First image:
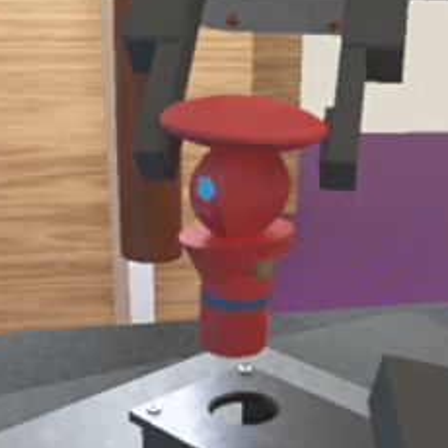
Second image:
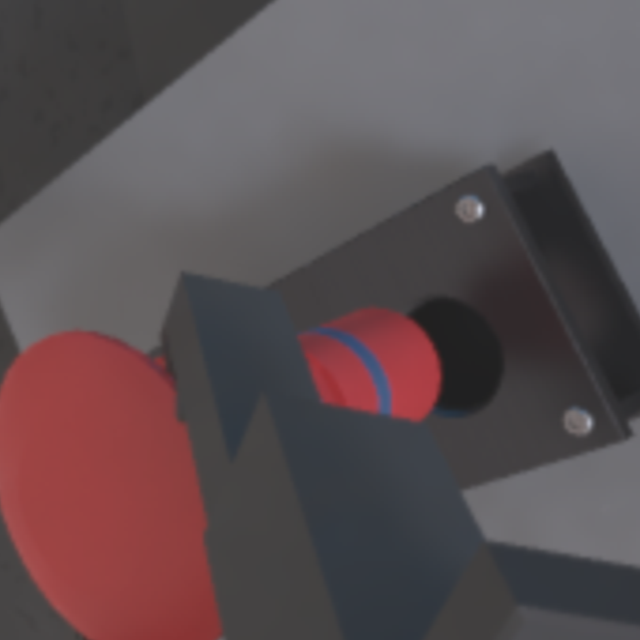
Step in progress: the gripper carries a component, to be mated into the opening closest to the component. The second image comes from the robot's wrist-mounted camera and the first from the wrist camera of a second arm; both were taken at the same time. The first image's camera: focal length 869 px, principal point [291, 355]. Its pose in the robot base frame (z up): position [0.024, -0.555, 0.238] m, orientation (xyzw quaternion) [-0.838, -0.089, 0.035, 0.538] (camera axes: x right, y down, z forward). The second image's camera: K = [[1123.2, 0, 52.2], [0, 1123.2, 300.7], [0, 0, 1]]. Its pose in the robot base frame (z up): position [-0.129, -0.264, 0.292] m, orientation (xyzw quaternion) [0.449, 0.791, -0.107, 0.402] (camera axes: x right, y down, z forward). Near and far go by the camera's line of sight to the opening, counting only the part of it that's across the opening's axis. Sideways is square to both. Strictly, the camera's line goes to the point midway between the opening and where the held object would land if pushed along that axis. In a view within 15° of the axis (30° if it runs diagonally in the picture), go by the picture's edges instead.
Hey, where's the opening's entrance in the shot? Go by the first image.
[244, 407]
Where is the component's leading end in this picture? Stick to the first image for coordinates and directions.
[232, 344]
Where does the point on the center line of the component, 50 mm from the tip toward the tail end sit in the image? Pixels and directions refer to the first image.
[241, 180]
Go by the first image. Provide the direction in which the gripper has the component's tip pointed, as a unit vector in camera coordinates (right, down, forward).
[-0.08, 0.90, 0.42]
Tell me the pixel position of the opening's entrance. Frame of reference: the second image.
[443, 356]
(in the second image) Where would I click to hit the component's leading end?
[386, 366]
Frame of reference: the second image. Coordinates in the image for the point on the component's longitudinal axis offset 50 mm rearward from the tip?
[186, 460]
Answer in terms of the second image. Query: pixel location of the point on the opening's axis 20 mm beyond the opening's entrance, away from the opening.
[383, 383]
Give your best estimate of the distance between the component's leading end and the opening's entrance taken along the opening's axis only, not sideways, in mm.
21.5 mm
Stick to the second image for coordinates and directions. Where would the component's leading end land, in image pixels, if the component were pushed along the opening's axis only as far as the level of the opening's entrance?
[450, 338]
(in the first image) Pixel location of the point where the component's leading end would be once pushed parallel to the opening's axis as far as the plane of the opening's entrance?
[231, 407]
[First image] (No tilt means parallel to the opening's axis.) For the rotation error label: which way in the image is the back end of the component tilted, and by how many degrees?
Right, 2°
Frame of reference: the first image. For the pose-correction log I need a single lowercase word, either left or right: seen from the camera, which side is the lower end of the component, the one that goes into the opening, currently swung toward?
left
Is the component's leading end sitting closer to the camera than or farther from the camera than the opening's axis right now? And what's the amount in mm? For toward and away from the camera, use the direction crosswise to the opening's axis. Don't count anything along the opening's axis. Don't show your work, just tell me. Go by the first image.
farther, 0.4 mm
